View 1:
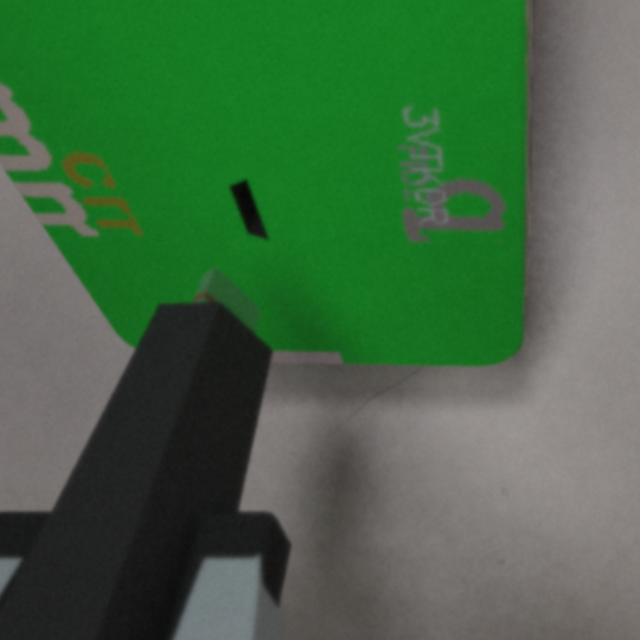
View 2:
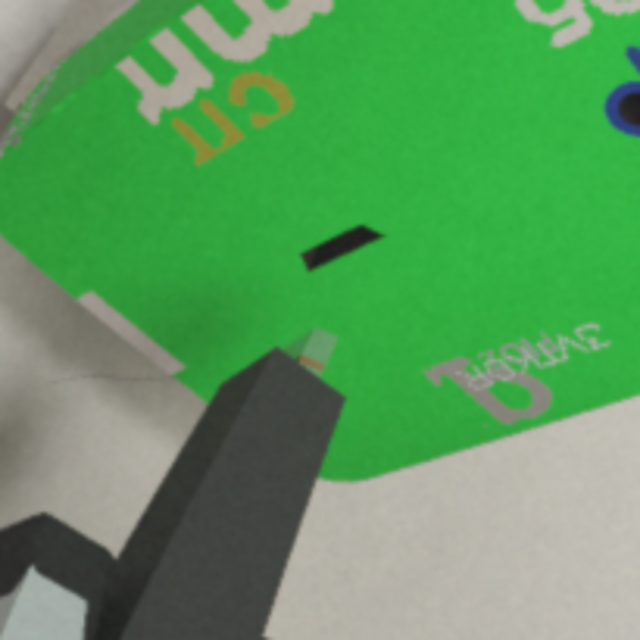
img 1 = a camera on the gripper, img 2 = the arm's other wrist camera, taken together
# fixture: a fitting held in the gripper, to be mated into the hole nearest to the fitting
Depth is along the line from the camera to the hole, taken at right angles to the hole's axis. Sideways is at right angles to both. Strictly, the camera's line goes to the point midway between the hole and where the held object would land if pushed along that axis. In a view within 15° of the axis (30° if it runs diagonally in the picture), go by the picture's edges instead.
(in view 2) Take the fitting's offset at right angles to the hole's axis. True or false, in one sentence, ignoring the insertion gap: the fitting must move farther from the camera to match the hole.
False, it must not move farther from the camera.
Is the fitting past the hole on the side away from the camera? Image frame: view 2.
Yes
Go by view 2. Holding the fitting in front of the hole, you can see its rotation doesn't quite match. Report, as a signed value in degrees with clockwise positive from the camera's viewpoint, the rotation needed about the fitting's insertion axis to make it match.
+13.0 degrees
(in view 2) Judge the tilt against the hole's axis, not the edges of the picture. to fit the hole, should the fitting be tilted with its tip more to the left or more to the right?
left
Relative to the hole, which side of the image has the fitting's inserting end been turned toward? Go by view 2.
Right
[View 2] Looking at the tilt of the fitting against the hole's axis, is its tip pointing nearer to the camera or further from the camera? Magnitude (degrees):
4.4° nearer
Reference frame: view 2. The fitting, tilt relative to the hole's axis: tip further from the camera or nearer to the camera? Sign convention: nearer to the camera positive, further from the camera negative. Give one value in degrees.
4.4
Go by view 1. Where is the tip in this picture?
(232, 289)
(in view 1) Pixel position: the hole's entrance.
(248, 210)
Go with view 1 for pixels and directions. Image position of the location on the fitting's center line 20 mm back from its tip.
(178, 442)
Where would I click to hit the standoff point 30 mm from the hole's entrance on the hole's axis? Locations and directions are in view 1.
(179, 404)
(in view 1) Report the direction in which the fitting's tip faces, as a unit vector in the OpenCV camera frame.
[0.11, -0.85, 0.51]
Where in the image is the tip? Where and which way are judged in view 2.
(303, 346)
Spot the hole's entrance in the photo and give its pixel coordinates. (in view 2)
(337, 246)
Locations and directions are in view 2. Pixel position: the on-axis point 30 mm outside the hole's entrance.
(267, 493)
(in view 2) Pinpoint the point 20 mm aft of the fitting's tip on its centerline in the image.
(219, 518)
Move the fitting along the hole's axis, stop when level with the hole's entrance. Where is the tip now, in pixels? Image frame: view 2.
(331, 255)
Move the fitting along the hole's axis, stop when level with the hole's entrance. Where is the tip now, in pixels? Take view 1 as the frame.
(256, 219)
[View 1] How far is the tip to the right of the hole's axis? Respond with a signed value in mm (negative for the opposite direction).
1
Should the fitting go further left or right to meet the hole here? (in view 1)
left
